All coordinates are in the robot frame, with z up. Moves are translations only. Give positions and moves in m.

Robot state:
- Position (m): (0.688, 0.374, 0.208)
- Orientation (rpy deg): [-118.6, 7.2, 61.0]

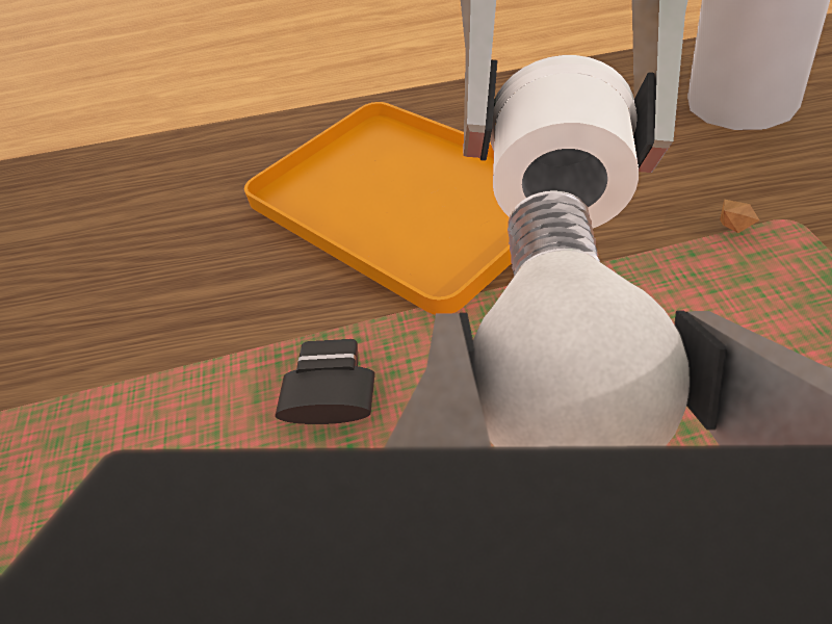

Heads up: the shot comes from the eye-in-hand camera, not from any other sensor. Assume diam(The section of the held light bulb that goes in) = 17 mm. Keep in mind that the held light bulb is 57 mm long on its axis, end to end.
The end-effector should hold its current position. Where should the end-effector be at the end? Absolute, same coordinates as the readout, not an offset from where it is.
(0.688, 0.374, 0.208)
